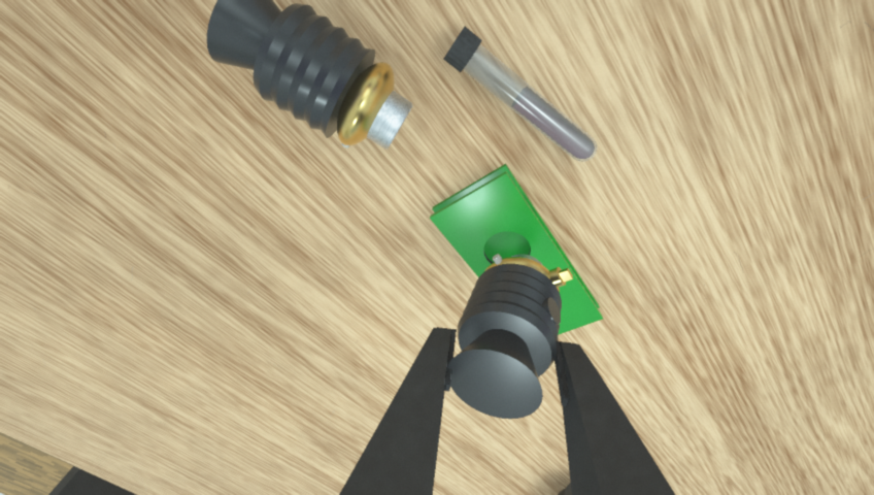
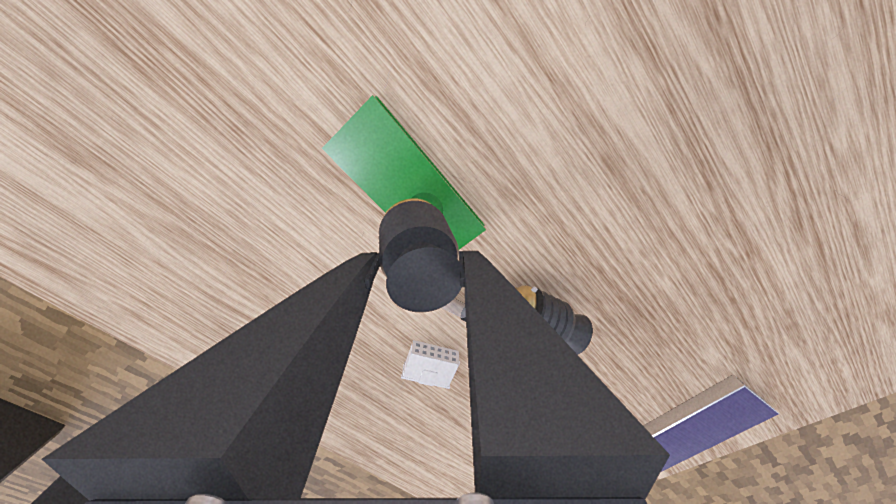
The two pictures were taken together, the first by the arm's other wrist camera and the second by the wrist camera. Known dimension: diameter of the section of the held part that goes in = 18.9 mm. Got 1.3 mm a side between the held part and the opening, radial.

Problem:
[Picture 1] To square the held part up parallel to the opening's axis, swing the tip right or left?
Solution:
Left

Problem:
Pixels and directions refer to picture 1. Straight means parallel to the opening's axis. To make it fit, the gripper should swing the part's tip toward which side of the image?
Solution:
Left

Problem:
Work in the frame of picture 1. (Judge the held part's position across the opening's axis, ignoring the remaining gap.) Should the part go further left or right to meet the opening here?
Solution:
left

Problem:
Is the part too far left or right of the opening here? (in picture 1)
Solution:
right

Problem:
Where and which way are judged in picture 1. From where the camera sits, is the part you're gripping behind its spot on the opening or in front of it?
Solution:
Behind

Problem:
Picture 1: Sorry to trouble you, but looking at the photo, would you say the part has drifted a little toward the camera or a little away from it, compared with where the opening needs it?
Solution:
away
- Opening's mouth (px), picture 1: (507, 250)
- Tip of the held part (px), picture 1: (523, 271)
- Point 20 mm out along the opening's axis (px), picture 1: (508, 278)
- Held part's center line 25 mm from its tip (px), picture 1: (513, 308)
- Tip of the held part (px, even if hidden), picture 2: (410, 217)
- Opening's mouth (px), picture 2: (425, 210)
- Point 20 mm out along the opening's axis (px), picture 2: (421, 222)
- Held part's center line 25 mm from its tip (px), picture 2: (415, 237)
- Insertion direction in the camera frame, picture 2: [0.01, -0.45, 0.89]
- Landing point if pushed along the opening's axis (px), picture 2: (413, 209)
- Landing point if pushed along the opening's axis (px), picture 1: (521, 253)

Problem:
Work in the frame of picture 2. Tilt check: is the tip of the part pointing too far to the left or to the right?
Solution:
left

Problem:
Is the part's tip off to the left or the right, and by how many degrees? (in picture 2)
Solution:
The left, 13°
